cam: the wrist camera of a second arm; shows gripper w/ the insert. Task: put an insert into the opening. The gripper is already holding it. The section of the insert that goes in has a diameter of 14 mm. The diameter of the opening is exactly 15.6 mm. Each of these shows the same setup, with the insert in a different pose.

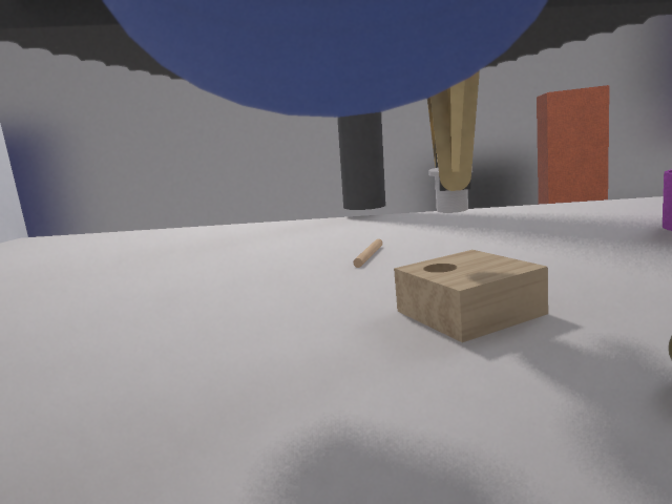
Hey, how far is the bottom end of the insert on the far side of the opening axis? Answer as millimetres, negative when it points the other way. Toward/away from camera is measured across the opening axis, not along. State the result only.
2.0
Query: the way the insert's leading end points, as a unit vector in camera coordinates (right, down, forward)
[0.10, 0.96, 0.26]

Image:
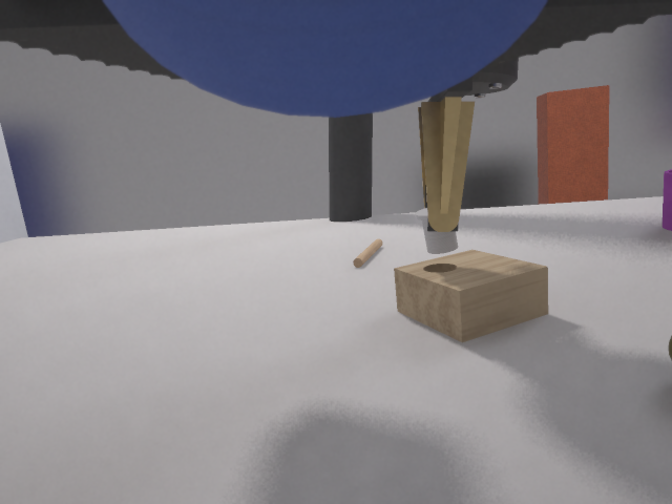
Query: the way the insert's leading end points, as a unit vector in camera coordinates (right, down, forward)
[0.21, 0.95, 0.24]

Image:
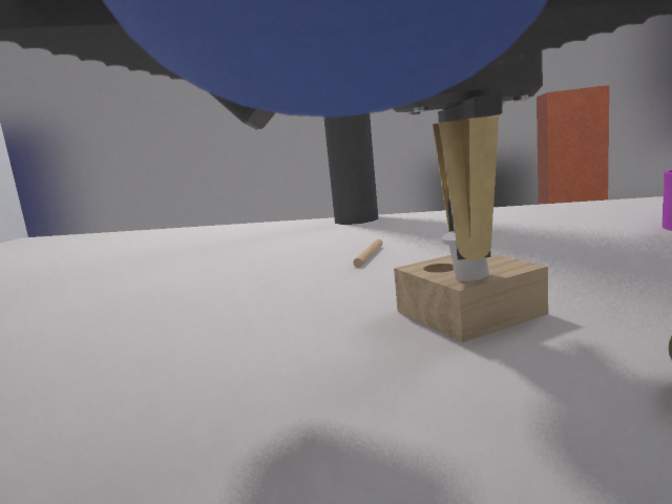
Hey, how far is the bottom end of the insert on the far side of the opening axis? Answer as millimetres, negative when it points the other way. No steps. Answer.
-17.9
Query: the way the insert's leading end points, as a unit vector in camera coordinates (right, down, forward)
[0.23, 0.95, 0.22]

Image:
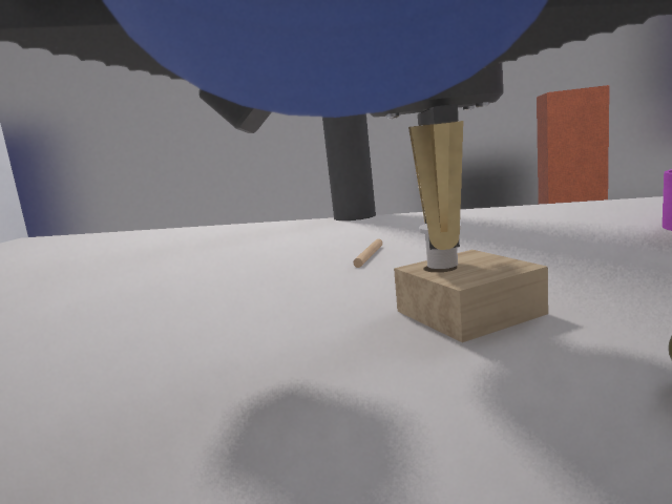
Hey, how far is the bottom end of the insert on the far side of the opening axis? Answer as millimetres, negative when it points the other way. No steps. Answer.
1.9
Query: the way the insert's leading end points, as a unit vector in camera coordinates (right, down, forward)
[0.11, 0.97, 0.22]

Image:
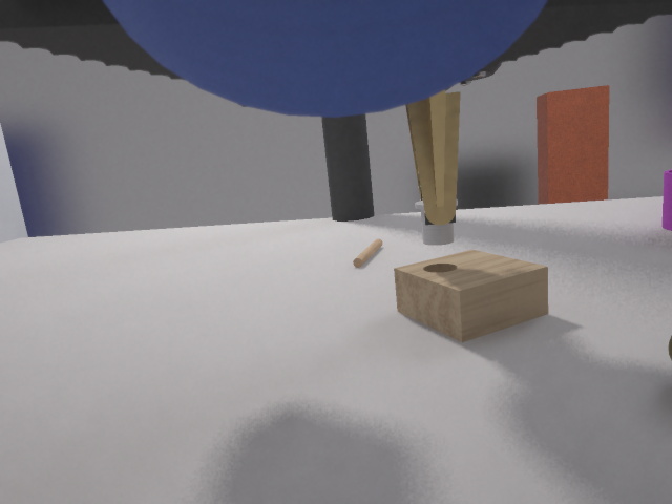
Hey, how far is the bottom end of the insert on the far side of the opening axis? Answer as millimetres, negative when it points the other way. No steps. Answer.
0.0
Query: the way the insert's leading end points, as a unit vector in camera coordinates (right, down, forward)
[0.10, 0.97, 0.21]

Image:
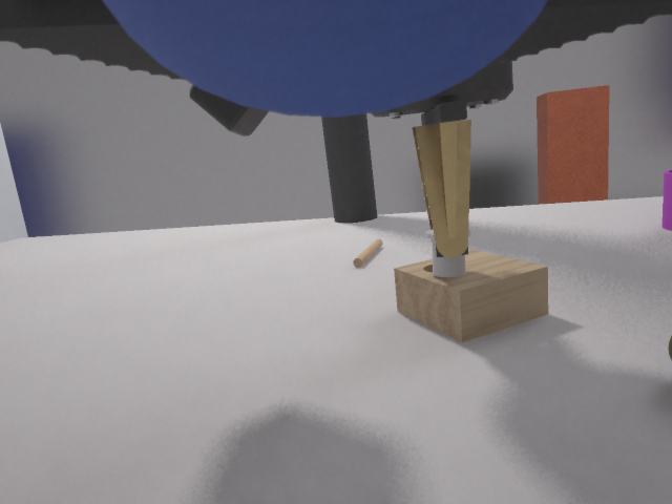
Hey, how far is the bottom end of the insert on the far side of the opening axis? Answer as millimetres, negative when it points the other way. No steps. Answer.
-12.7
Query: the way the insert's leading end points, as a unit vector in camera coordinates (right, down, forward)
[0.06, 0.98, 0.18]

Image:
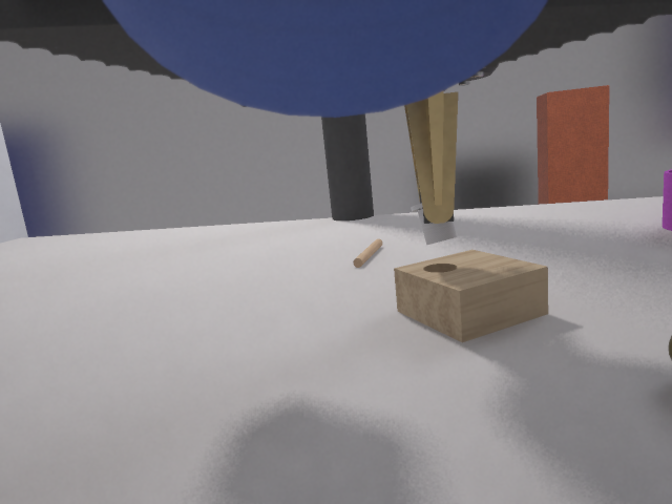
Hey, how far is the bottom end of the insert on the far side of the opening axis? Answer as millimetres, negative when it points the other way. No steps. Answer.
-1.4
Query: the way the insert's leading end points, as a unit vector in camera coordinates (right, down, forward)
[0.26, 0.97, -0.03]

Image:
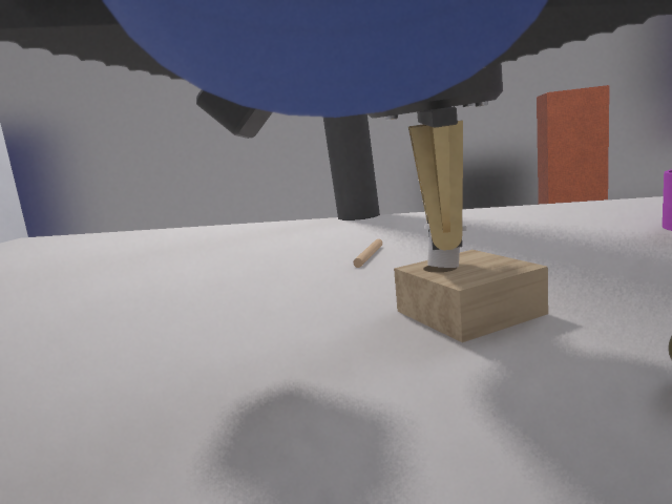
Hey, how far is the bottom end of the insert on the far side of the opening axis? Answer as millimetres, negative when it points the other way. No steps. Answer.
-1.4
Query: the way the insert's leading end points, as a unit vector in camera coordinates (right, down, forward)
[-0.04, 0.99, 0.10]
